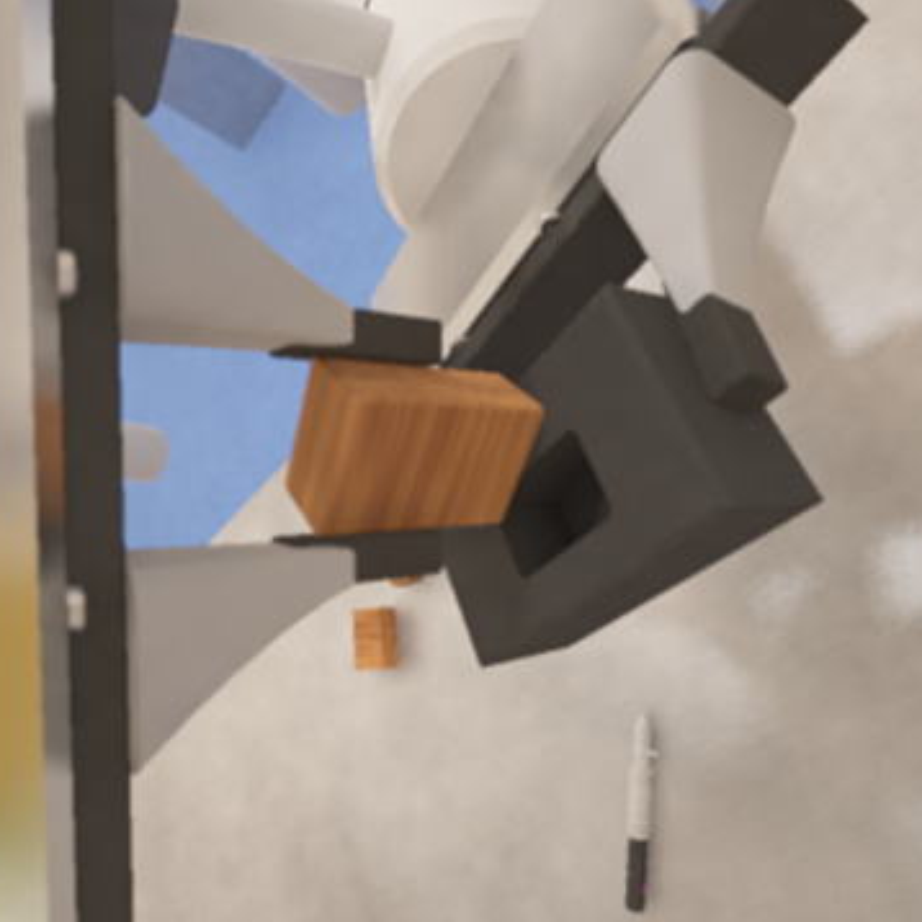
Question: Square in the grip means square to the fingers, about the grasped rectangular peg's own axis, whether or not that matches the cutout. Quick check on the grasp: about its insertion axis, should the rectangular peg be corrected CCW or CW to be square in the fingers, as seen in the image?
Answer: CCW
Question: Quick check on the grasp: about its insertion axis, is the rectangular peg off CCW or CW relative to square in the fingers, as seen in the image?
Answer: CW
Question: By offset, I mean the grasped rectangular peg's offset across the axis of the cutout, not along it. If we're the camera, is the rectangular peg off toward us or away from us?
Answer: away from us
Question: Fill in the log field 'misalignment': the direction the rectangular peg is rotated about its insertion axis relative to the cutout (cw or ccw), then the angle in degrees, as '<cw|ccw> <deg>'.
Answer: ccw 27
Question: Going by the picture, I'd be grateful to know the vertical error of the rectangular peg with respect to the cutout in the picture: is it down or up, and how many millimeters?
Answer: Up, 10 mm
